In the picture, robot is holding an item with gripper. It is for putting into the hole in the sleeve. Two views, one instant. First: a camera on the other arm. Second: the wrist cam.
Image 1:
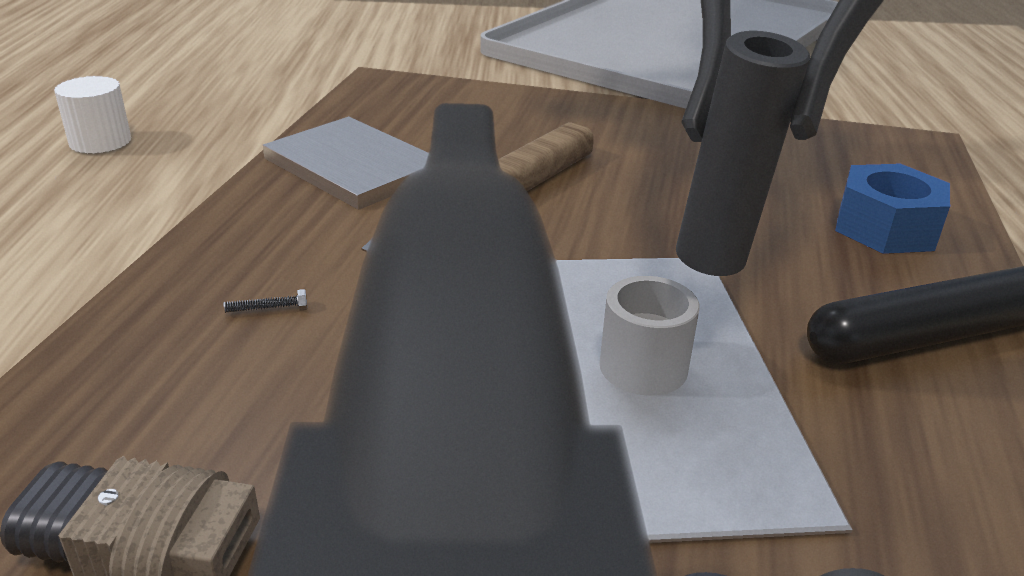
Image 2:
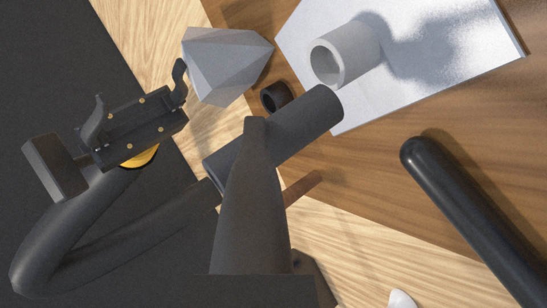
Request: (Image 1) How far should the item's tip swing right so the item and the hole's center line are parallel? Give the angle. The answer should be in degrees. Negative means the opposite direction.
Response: +4

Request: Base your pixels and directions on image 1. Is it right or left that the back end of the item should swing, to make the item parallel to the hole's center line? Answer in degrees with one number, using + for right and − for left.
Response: -4

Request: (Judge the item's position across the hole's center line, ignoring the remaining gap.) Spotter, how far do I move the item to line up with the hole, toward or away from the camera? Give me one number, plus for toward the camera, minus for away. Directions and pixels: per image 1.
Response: +10 mm

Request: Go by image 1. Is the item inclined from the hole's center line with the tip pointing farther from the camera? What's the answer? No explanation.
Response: yes

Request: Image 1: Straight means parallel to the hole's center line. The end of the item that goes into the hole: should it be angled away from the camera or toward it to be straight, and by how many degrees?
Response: Toward the camera, 5°

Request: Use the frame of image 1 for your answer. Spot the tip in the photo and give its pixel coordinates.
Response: [711, 254]

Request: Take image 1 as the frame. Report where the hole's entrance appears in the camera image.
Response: [653, 299]

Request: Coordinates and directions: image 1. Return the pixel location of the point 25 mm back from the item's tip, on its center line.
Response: [730, 183]

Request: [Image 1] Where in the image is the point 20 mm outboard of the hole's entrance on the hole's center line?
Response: [661, 242]

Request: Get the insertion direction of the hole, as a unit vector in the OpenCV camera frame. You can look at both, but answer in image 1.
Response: [-0.03, 0.84, 0.55]

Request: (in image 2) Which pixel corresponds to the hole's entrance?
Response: [324, 66]

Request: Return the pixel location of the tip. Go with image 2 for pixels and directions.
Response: [328, 103]

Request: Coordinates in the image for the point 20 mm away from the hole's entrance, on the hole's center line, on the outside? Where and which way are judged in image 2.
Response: [294, 82]

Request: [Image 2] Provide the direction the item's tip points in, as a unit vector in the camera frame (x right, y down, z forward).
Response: [0.79, -0.55, 0.28]

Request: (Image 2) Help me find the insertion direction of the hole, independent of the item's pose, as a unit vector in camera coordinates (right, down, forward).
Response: [0.78, -0.50, 0.38]

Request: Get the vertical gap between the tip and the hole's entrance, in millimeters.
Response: 13

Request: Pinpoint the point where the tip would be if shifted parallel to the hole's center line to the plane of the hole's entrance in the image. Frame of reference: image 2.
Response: [346, 91]

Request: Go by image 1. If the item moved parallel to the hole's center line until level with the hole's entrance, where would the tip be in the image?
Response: [704, 290]

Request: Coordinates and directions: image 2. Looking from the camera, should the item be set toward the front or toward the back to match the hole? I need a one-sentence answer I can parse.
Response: It should be set toward the back.

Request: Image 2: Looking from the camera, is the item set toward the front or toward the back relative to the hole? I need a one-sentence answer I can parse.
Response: It is set toward the front.

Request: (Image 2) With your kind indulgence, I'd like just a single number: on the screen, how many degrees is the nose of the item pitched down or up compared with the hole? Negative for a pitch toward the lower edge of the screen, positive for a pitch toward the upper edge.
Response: +3°

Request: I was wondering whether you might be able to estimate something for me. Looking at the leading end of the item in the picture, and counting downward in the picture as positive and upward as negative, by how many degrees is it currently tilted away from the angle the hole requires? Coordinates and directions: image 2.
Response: -3°
